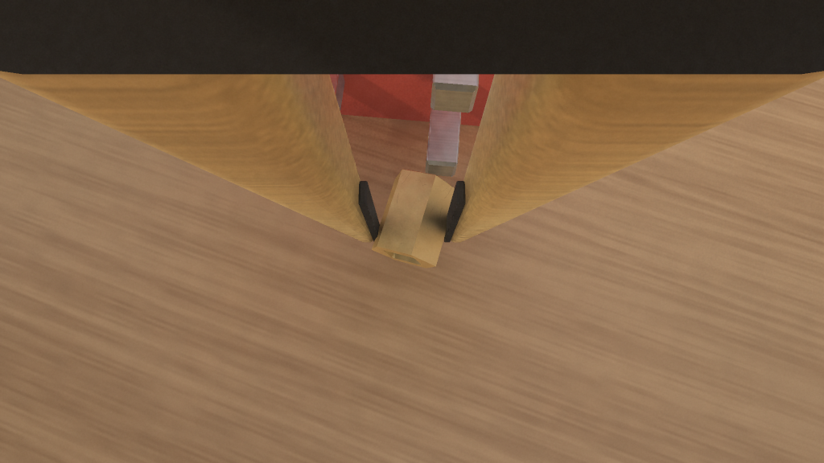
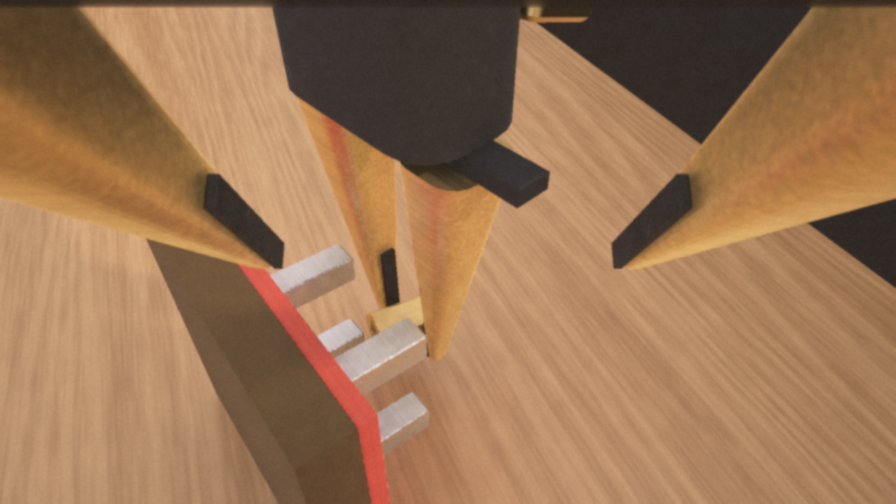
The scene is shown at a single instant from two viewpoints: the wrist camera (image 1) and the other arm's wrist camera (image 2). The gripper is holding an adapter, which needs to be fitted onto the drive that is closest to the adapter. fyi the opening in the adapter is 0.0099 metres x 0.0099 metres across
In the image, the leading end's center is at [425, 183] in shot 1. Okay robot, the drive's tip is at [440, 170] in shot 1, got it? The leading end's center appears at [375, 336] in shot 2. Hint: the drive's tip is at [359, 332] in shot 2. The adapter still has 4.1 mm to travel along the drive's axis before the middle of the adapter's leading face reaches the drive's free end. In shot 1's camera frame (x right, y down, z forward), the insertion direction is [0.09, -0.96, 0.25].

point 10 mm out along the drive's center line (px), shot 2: [382, 320]
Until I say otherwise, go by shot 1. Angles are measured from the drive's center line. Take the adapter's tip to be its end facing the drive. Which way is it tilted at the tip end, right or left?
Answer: right
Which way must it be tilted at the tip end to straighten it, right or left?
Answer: left
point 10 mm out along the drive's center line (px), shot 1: [438, 201]
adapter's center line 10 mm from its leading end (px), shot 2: [400, 328]
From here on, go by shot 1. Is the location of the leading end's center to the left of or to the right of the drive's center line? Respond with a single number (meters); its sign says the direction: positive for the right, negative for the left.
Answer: -0.0042
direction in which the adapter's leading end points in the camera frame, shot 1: [0.29, -0.93, 0.21]
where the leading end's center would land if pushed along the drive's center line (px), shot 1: [427, 171]
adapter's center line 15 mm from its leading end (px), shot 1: [411, 229]
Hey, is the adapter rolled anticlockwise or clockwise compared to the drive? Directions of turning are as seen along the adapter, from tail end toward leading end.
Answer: anticlockwise
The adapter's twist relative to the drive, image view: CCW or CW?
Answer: CCW
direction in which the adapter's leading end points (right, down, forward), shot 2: [-0.90, 0.27, -0.35]
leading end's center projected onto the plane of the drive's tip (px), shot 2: [365, 342]
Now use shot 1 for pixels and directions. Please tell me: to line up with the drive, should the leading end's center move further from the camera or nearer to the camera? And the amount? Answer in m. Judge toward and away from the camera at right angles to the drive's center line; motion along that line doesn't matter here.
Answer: 0.0013 m nearer
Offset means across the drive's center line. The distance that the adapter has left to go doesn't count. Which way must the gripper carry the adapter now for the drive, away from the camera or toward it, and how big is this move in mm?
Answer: Toward the camera, 1.3 mm.
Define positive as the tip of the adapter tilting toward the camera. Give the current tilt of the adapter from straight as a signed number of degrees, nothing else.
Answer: 2
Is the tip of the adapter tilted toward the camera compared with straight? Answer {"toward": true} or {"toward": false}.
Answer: {"toward": true}
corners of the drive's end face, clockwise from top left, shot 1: [428, 164], [454, 166], [452, 176], [427, 174]
